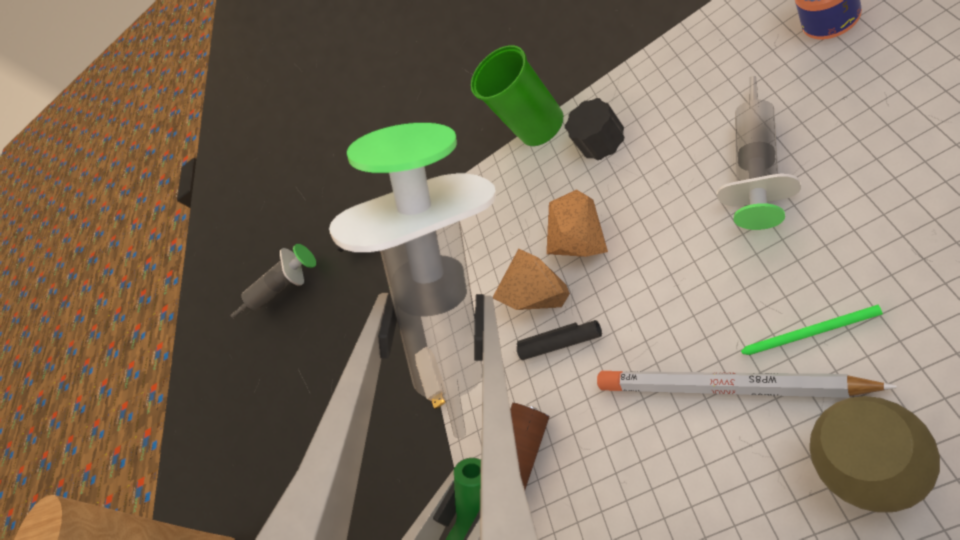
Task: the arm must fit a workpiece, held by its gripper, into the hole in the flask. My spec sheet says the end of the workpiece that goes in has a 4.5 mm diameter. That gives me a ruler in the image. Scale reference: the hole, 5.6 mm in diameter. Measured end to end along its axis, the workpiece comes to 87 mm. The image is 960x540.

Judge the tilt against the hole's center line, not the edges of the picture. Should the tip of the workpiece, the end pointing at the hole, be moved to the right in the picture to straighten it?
No

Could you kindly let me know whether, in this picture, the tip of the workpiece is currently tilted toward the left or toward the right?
The tip is tilted toward the right.

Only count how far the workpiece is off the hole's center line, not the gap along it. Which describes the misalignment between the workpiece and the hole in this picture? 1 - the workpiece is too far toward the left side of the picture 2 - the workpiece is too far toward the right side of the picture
1

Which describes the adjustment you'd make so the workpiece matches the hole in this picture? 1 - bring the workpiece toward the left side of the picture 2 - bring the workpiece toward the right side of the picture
2
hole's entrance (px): (471, 470)
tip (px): (459, 433)
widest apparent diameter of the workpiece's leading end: 13 px
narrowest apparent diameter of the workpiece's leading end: 9 px
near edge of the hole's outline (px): (471, 478)
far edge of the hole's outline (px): (471, 463)
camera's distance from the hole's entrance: 19.6 cm
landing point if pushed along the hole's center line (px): (461, 470)
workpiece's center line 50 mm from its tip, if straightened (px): (451, 288)
